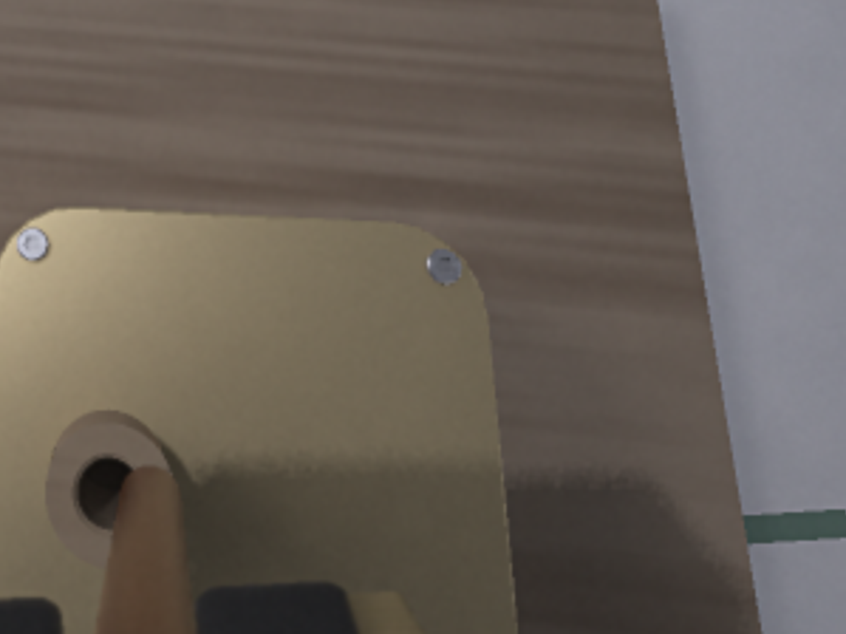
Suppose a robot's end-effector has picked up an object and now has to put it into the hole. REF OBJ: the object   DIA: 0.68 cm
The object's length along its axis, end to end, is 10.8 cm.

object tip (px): (151, 498)
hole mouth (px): (109, 494)
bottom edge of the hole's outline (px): (110, 531)
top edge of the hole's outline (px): (108, 458)

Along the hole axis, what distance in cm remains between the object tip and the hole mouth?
Unclear from nearly end-on: probably 0.00 to 0.70 cm. A look from the side would settle it.
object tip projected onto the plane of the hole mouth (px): (149, 492)

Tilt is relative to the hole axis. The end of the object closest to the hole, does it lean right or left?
It leans right.

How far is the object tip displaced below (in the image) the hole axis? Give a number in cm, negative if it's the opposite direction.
-0.02

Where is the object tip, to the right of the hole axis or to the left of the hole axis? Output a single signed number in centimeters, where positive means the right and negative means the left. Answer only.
0.46

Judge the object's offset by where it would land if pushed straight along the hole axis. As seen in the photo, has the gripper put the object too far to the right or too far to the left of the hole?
It has put it too far to the right.
